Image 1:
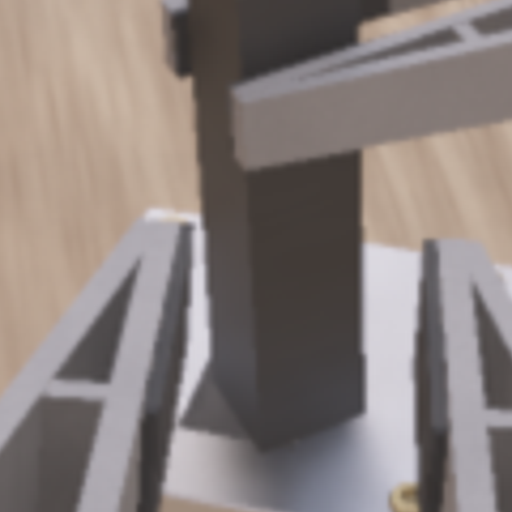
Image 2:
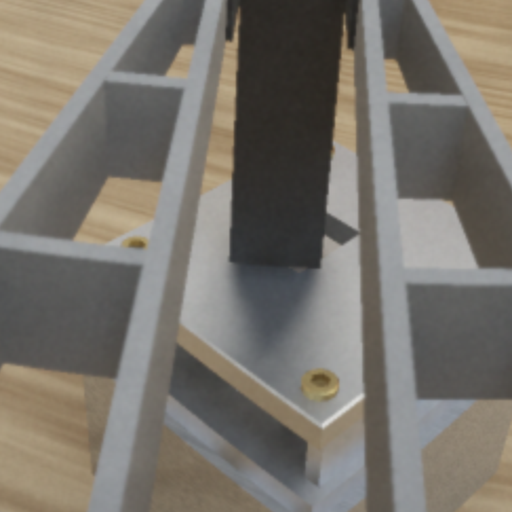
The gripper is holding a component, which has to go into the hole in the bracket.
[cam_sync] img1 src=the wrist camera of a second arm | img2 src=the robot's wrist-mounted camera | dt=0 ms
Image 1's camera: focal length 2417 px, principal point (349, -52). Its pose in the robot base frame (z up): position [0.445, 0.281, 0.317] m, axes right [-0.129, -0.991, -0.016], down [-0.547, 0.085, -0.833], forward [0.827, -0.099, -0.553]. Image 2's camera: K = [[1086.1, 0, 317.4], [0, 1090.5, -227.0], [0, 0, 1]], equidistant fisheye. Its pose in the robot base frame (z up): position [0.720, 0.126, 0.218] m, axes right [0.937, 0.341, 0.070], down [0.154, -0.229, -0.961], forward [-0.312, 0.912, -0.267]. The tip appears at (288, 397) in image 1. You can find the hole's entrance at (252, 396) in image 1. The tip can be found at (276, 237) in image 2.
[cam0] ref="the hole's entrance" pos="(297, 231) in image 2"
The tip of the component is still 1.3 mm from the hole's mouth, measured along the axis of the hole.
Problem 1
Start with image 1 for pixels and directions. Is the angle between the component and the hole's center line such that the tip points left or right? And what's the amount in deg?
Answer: 0.0°

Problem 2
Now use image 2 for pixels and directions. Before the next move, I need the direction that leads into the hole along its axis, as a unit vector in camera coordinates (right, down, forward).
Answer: [-0.07, 0.96, 0.27]

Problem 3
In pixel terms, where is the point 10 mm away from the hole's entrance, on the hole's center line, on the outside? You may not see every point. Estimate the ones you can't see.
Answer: (300, 186)

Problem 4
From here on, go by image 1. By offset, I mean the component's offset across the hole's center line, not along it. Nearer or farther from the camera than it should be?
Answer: nearer

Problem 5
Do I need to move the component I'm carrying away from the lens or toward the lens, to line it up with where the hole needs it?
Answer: I need to move it away from the lens.

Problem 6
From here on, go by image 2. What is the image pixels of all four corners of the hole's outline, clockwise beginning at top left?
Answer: (232, 228), (295, 192), (361, 232), (299, 273)

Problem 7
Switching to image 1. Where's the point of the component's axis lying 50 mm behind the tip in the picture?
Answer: (275, 86)

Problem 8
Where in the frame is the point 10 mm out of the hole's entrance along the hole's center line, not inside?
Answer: (249, 339)

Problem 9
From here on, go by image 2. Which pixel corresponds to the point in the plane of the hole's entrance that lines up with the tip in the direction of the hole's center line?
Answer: (276, 242)

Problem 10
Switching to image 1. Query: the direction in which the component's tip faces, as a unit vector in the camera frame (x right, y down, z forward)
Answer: [0.02, 0.83, 0.55]

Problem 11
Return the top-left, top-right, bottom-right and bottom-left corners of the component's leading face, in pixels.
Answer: (211, 379), (315, 342), (366, 414), (260, 454)

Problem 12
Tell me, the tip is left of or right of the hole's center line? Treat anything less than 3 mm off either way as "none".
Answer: right

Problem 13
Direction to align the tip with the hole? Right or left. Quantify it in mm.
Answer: left, 4.6 mm

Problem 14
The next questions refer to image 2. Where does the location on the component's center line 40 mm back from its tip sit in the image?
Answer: (290, 35)

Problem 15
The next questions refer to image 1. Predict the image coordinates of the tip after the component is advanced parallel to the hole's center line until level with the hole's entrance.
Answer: (288, 404)

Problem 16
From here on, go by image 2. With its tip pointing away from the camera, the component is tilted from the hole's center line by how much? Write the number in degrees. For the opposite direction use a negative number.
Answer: 0.0

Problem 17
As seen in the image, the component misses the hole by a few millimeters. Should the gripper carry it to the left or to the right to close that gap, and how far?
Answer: To the right, 3.4 mm

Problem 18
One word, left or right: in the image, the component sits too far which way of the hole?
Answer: left
